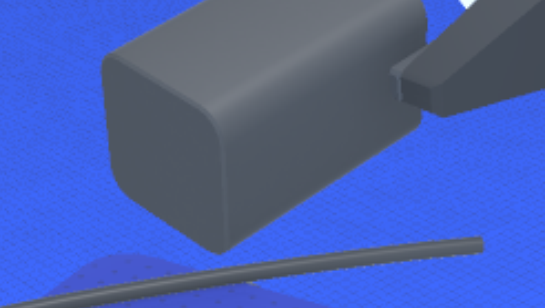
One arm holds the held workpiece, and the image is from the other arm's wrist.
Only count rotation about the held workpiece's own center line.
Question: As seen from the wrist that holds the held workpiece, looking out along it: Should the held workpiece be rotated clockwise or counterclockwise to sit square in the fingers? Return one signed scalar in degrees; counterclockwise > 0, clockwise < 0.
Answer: -8
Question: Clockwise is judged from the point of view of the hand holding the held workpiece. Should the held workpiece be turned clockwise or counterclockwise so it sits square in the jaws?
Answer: Clockwise
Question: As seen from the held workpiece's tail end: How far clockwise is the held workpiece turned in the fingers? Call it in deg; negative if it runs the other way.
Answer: -8
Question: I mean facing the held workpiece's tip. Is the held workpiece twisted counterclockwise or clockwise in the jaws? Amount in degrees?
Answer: Clockwise, 8°
